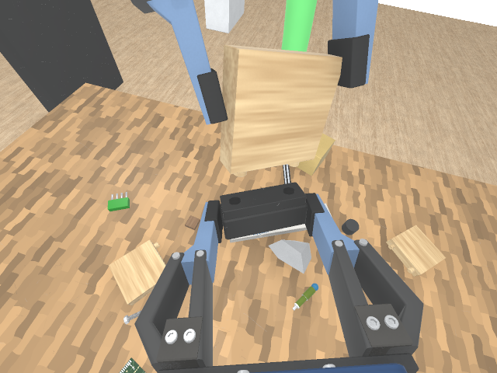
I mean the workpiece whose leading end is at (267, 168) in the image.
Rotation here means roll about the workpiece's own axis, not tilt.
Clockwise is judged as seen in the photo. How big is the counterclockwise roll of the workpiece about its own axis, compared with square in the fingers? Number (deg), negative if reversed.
14
